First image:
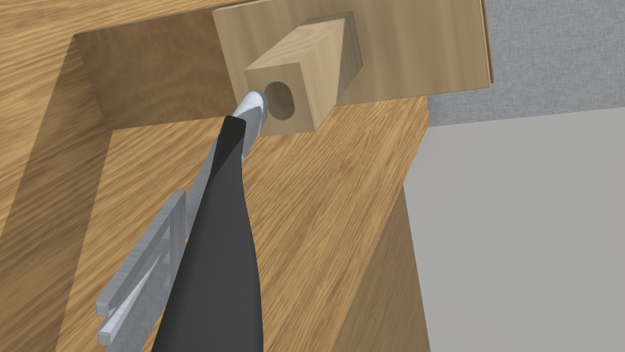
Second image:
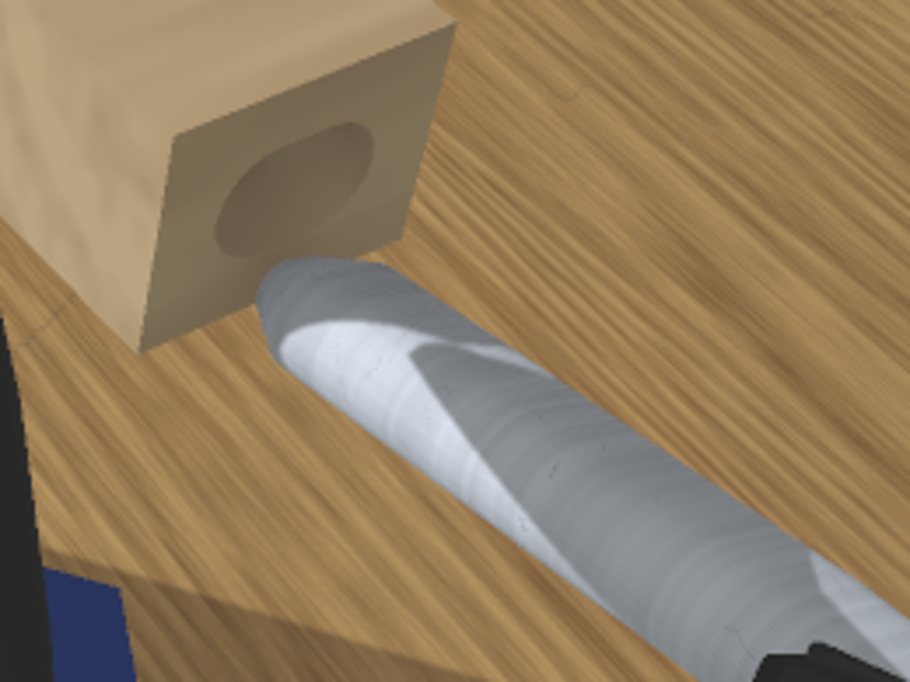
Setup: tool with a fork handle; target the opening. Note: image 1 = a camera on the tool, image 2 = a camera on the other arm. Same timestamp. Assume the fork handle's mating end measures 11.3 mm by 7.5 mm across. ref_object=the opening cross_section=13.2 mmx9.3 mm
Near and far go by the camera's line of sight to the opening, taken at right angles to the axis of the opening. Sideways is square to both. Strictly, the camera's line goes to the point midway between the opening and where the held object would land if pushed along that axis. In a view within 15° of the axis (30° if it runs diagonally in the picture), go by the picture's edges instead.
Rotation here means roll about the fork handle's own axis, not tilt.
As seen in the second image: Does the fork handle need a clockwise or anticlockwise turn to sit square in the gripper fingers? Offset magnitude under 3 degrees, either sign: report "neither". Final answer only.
Clockwise
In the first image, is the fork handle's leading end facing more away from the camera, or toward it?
Away
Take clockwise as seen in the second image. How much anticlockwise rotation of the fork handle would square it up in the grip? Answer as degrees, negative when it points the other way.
-16
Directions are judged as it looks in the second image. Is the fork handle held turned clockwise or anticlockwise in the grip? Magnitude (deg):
Anticlockwise, 16 degrees
